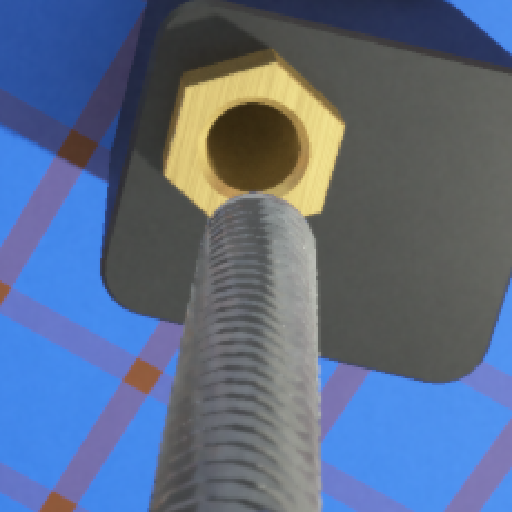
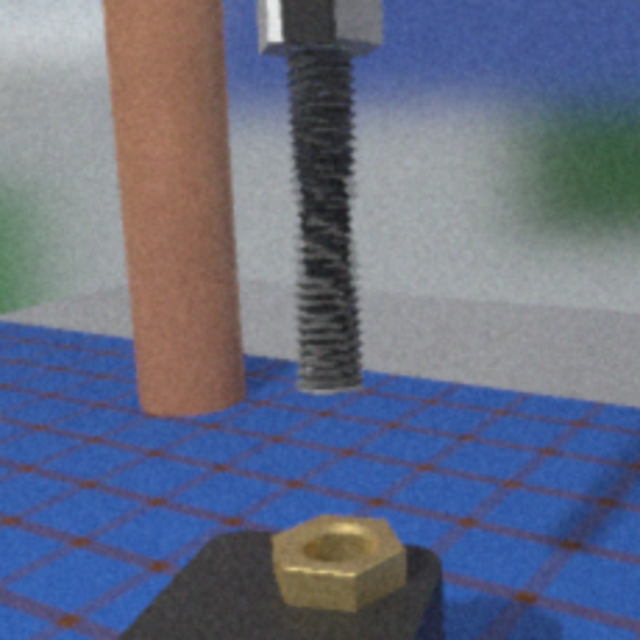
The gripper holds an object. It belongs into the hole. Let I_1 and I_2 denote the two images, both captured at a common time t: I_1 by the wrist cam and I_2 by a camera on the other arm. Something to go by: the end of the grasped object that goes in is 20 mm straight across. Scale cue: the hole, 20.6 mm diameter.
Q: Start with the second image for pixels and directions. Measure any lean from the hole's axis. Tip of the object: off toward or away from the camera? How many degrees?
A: Toward, 8°
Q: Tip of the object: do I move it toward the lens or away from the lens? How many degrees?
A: Away from the lens, 8°
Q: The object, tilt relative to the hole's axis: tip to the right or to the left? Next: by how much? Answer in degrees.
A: left, 1°
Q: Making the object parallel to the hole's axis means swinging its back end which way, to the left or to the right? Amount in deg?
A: left, 1°
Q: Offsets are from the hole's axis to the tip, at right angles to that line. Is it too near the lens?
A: No
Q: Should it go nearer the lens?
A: Yes
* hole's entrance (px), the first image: [253, 150]
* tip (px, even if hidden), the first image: [258, 243]
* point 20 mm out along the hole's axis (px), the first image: [262, 187]
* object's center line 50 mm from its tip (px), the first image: [244, 403]
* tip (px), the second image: [330, 389]
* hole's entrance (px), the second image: [337, 542]
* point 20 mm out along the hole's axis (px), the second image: [333, 477]
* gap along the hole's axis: 46 mm
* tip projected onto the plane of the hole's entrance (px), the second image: [338, 536]
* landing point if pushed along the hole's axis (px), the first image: [238, 150]
